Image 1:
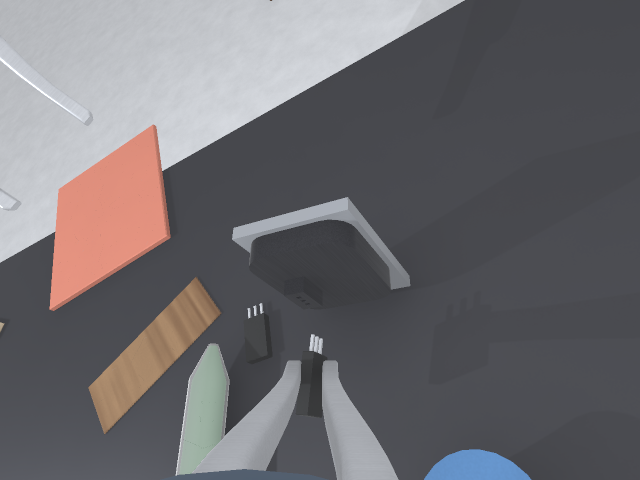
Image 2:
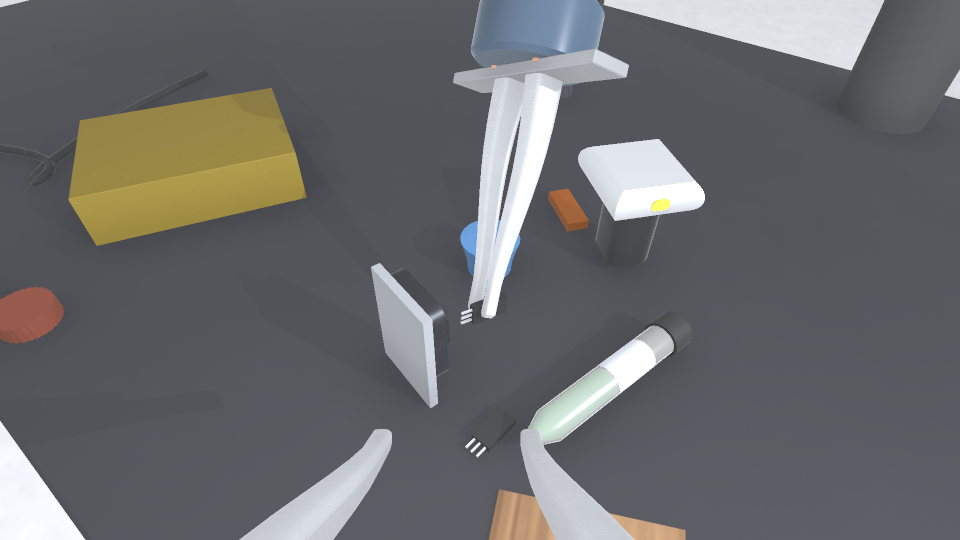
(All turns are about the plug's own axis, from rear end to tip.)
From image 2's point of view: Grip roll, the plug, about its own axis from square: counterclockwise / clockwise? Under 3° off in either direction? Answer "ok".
clockwise
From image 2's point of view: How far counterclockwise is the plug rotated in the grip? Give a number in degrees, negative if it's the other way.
-24
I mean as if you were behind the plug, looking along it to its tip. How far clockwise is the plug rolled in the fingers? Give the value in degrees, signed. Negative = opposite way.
-24
